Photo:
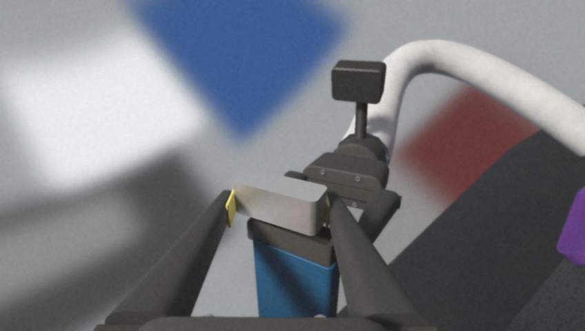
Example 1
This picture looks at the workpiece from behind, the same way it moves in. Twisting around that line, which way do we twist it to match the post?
Clockwise.
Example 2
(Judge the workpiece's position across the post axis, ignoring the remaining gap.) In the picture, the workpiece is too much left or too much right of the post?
Too much left
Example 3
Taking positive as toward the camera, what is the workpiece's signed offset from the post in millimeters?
-6.5 mm
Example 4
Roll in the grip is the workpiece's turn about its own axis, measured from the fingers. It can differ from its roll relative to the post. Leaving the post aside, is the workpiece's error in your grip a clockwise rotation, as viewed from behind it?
Yes
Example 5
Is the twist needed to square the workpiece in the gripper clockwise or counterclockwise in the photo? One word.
counterclockwise
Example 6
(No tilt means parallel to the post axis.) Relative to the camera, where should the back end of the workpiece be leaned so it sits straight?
Away from the camera
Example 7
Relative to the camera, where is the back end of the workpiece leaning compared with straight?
Toward the camera
